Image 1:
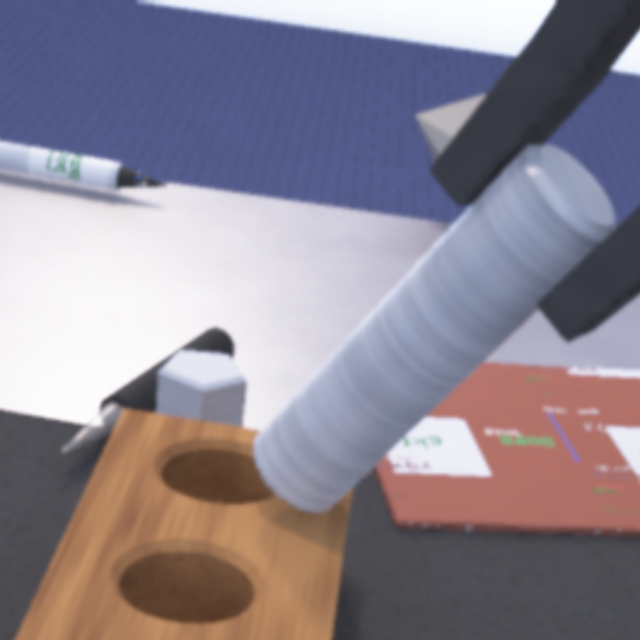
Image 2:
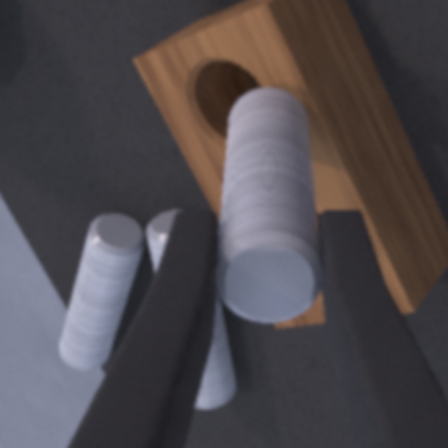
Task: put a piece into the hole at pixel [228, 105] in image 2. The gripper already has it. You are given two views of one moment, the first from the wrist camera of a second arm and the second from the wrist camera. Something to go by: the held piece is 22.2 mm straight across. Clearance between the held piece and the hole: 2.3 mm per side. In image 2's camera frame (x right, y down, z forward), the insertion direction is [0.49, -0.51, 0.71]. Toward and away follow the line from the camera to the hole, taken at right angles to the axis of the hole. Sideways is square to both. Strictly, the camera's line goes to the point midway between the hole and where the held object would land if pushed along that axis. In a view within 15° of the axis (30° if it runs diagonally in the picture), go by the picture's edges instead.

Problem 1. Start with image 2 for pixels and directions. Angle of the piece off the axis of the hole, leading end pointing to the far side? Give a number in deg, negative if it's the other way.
+29
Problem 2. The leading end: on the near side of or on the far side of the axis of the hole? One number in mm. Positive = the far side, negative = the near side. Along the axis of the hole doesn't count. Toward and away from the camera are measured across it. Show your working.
Image 2: leading end at (268, 122), hole at (228, 105)
Image 1: leading end at (290, 475), hole at (221, 470)
Let g be the gap along the axis, d the offset away from image 2's camera, and s the offset downward in image 2
s ≈ 10.8 mm
In image 2 it looks -6.3 mm out along the axis: 0.69 g + 0.72 d - 0.02 s = -6.3
In image 1 it looks 0.4 mm out along the axis: 0.88 g - 0.07 d - 0.46 s = 0.4
Solving: g = 5.0 mm, d = -13.3 mm
=> -13.3
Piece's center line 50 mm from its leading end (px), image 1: (443, 320)
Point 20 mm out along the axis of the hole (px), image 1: (229, 386)
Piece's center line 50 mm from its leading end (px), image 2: (269, 203)
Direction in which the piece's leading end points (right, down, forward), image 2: [-0.05, -0.49, 0.87]
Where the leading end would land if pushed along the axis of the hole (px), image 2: (277, 115)
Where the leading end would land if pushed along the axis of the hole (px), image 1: (287, 496)
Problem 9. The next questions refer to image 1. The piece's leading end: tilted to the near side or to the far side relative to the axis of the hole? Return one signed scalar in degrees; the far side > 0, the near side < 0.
+13
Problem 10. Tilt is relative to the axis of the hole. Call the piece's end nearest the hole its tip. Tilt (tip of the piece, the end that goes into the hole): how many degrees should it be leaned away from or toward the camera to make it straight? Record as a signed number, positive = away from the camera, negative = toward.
-13°
